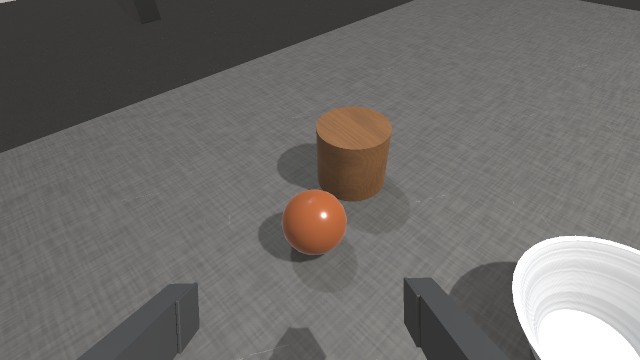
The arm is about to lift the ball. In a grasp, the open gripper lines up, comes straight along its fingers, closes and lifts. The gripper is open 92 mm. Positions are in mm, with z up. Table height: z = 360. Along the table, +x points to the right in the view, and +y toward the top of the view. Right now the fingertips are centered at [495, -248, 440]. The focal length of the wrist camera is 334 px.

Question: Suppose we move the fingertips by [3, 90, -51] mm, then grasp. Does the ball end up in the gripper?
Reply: Yes

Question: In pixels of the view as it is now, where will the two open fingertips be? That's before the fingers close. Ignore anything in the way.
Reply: [252, 222] and [374, 219]

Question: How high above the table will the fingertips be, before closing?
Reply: 28 mm

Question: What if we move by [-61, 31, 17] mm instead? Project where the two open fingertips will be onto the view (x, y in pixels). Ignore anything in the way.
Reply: [81, 227] and [271, 223]

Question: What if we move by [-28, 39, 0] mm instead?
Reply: [166, 236] and [338, 232]

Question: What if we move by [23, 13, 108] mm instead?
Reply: [189, 56] and [548, 47]

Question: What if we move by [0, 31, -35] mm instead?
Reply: [228, 283] and [384, 279]
